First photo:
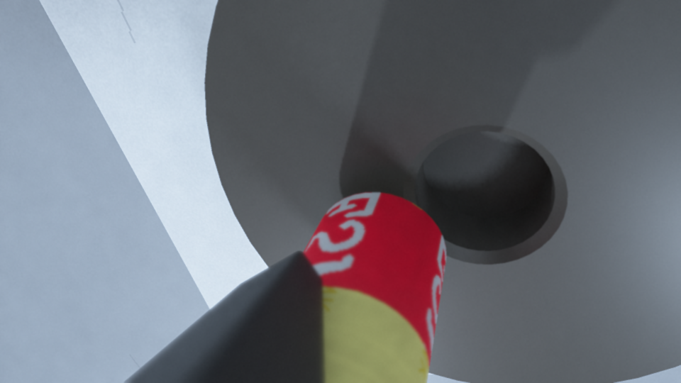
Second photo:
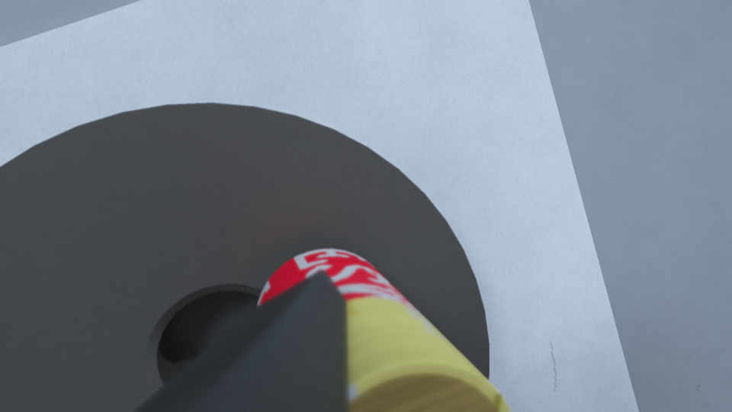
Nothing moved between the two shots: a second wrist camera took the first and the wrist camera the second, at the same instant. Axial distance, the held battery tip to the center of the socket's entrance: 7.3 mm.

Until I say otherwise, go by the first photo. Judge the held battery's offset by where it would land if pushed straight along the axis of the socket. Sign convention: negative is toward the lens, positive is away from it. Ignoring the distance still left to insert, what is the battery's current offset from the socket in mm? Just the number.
11.8
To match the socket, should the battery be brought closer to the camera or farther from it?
Closer
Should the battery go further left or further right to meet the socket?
right
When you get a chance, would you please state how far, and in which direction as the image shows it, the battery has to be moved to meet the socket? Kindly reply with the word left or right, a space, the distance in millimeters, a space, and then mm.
right 17.1 mm
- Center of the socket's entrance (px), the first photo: (482, 199)
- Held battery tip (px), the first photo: (380, 249)
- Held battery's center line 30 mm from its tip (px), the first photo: (341, 360)
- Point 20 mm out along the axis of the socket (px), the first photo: (478, 258)
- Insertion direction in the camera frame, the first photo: [0.26, -0.47, 0.84]
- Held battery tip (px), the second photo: (324, 314)
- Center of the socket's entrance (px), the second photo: (227, 358)
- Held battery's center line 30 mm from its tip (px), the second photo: (364, 388)
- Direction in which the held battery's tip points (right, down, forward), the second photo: [-0.26, -0.17, 0.95]
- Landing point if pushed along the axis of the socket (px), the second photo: (317, 302)
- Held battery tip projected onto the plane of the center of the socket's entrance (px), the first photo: (386, 229)
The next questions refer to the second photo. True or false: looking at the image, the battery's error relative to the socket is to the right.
True
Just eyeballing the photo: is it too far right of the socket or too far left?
It's too far right.
